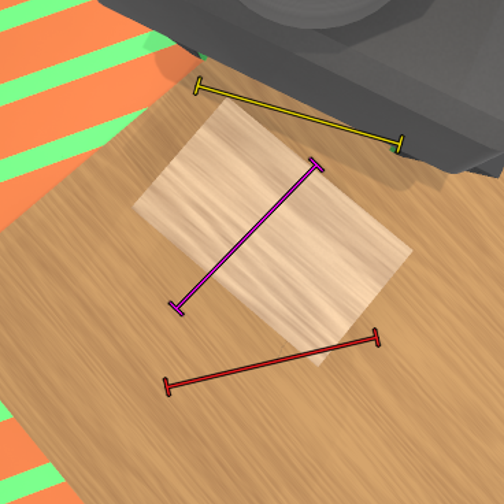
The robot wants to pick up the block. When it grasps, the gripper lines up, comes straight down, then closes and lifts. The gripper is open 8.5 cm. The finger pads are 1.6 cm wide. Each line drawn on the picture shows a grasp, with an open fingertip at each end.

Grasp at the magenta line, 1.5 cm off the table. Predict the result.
It's held firmly, and lifts cleanly.
